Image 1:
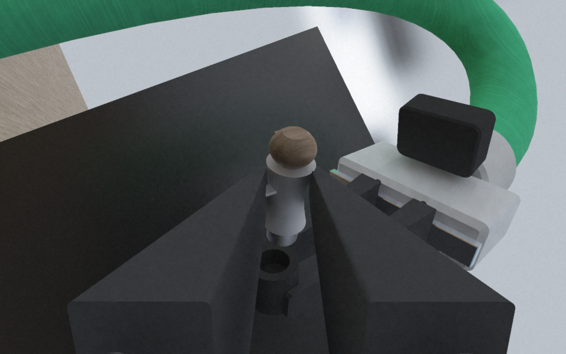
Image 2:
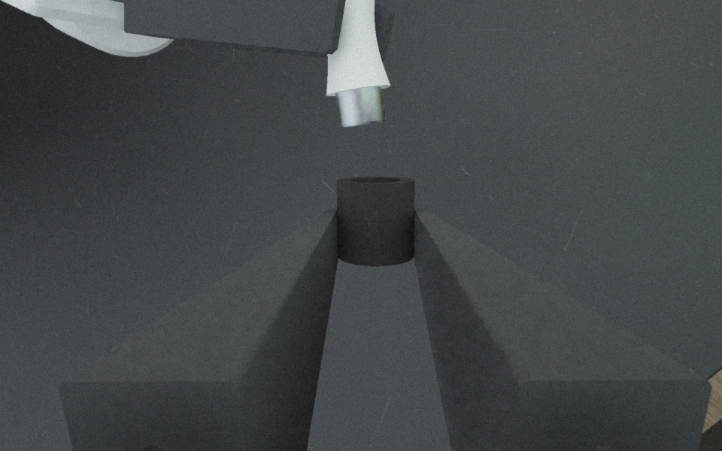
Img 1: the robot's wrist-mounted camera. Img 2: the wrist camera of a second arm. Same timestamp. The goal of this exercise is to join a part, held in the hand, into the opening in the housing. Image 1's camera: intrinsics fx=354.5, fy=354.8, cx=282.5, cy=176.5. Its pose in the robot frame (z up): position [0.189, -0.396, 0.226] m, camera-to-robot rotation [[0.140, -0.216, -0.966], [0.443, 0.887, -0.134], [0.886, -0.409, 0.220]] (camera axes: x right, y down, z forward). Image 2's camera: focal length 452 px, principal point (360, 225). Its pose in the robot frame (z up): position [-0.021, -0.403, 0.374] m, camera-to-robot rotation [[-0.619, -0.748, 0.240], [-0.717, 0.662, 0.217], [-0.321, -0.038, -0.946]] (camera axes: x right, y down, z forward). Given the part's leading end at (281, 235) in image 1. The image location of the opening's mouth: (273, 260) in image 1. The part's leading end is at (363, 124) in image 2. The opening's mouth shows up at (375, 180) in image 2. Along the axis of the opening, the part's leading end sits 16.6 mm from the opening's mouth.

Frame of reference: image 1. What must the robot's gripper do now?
Tilt the part's tail end 5.6° left and 5.5° away from the camera, pivoting on its tip. Shift the part 4.0 mm left and 1.3 mm away from the camera. Then guide it straight in.
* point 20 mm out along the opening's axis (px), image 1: (272, 227)
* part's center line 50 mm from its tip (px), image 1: (294, 137)
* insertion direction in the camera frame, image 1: [0.01, 0.85, 0.53]
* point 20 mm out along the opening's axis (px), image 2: (375, 113)
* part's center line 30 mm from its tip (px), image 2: (347, 16)
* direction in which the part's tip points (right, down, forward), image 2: [0.14, 0.97, 0.20]
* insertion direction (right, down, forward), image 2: [0.01, 0.98, 0.20]
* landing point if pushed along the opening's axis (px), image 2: (363, 180)
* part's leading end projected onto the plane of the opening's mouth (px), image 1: (282, 262)

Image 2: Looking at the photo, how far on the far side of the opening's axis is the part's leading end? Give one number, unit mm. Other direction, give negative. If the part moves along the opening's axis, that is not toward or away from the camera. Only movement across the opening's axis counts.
-2.2

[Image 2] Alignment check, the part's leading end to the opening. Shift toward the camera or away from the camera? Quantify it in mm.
away, 2.2 mm

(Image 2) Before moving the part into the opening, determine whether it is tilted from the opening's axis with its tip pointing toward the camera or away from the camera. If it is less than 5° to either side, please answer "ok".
ok

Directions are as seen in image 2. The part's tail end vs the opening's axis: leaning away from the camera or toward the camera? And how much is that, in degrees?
toward, 0.7°
